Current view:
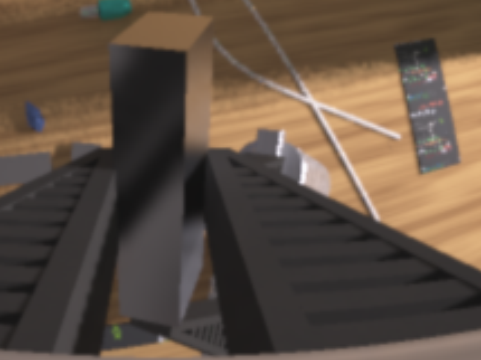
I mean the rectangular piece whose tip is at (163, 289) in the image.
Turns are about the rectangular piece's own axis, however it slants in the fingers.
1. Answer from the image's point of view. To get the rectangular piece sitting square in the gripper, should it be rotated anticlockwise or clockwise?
Anticlockwise
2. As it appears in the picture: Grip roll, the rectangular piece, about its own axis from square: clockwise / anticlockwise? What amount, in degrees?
16.1° clockwise
